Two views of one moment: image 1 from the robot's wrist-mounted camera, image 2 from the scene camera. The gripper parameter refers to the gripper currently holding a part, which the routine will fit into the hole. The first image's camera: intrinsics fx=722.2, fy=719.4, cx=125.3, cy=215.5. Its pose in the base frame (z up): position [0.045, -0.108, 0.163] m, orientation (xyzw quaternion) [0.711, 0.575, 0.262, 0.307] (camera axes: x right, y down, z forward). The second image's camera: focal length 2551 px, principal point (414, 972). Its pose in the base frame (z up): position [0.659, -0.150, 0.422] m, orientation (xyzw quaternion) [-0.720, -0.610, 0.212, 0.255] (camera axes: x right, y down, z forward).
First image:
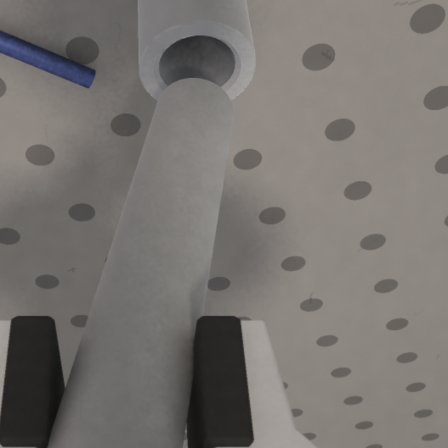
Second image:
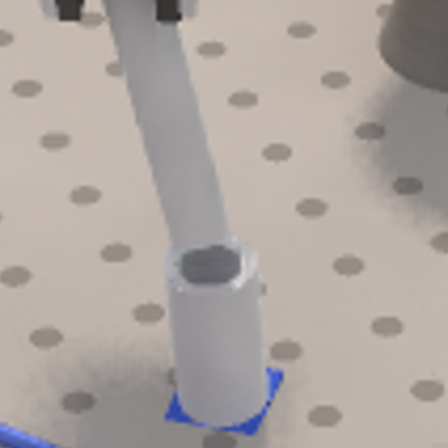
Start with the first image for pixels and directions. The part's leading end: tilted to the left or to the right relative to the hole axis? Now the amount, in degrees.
right, 9°

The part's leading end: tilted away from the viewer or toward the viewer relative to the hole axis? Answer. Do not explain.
away

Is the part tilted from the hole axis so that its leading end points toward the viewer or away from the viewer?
away

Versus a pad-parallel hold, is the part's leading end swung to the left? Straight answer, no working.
no

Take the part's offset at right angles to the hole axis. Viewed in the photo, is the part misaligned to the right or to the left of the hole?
Left

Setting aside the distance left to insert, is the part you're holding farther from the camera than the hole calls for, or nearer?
Farther

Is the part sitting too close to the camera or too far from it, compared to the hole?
Too far
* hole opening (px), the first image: (197, 69)
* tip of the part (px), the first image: (194, 112)
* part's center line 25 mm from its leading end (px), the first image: (176, 187)
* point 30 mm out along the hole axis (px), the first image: (207, 183)
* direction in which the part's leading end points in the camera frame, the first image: [0.19, -0.62, 0.76]
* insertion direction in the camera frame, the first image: [0.00, -0.79, 0.61]
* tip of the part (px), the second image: (201, 235)
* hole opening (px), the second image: (209, 262)
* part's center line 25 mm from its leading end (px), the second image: (174, 137)
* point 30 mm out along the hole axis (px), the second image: (199, 161)
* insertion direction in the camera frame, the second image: [0.02, 0.56, 0.83]
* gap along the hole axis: 10.0 mm
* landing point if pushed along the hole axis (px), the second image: (205, 268)
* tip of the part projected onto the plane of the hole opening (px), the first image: (191, 77)
